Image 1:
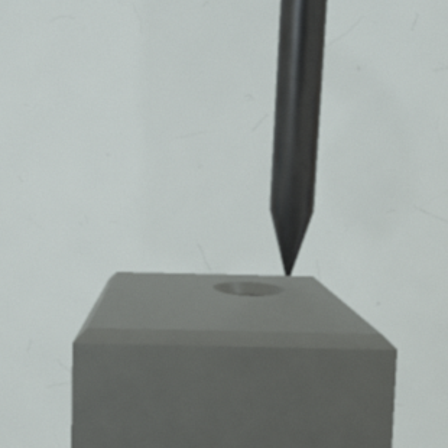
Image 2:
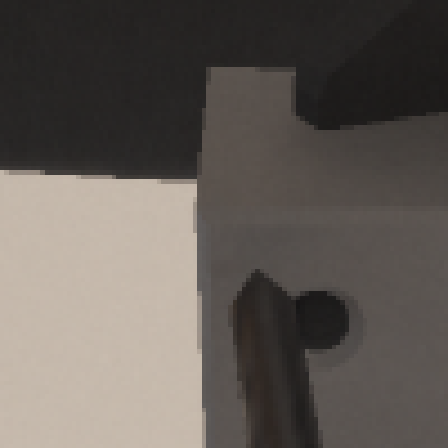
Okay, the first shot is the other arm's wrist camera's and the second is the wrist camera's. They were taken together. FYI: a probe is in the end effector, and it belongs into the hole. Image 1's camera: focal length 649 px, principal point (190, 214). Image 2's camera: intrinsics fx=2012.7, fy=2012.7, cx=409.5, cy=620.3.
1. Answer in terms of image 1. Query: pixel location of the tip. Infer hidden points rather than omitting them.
(287, 275)
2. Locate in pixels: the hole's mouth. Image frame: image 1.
(248, 288)
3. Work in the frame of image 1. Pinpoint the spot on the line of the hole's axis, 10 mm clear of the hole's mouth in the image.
(252, 172)
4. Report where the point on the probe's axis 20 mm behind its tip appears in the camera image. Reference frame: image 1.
(300, 53)
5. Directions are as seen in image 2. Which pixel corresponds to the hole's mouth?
(317, 327)
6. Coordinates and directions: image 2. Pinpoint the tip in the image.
(257, 273)
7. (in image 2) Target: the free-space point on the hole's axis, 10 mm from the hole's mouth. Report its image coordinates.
(319, 398)
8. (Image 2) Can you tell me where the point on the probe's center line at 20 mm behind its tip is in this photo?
(280, 418)
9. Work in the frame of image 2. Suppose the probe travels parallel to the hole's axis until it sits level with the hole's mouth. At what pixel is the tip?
(257, 269)
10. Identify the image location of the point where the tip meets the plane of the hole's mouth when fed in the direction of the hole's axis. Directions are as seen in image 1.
(287, 281)
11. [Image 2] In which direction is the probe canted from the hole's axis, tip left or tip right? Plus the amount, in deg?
Left, 4 degrees
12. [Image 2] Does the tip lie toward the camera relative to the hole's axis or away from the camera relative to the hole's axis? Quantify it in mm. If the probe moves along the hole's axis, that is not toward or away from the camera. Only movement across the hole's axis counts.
Toward, 4 mm
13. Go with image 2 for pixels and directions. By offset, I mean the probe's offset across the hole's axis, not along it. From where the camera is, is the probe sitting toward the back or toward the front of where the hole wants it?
front
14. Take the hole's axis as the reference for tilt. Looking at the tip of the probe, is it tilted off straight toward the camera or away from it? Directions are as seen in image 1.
Away
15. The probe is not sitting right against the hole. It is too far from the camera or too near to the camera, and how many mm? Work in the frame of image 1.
Too far from the camera, by 4 mm.
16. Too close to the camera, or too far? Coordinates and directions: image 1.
Too far.
